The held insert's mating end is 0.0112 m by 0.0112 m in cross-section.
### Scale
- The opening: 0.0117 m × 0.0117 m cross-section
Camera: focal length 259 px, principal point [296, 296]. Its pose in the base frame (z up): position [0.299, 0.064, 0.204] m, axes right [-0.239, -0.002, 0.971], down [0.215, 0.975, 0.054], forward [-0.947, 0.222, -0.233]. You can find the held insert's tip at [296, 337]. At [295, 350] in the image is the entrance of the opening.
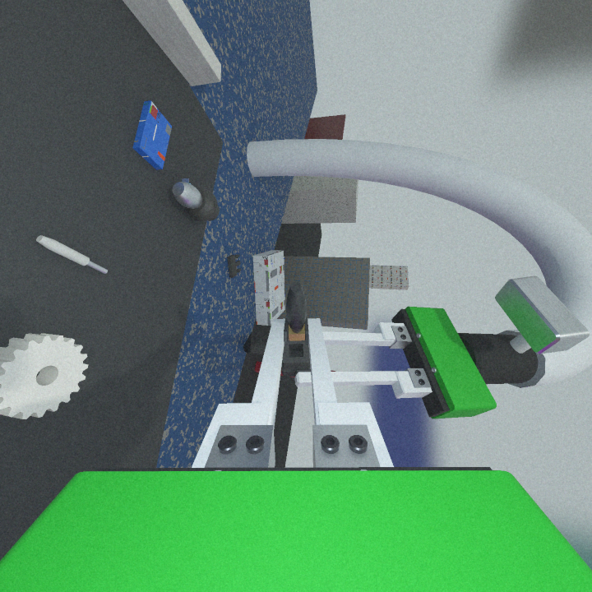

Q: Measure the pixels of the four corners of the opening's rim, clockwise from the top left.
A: [288, 343], [303, 343], [303, 356], [288, 357]
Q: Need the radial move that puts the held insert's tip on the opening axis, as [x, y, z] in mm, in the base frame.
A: [-0.7, -0.7, -1.3]
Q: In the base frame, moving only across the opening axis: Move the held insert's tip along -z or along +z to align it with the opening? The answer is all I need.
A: -z
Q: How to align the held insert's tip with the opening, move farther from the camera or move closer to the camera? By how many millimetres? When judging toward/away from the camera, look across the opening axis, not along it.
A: farther, 1.2 mm
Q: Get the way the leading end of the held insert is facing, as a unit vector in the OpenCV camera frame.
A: [0.01, 0.63, 0.77]
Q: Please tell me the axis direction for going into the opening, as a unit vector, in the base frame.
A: [-0.60, 0.79, -0.12]
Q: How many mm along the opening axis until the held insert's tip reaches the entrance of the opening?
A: 21.8 mm
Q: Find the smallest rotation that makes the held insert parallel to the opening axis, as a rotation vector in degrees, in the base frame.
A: [1, 0, 0]
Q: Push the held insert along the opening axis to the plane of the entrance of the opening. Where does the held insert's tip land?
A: [297, 351]
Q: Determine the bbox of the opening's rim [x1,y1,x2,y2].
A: [288, 343, 303, 357]
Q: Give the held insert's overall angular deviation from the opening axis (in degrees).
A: 0.7°
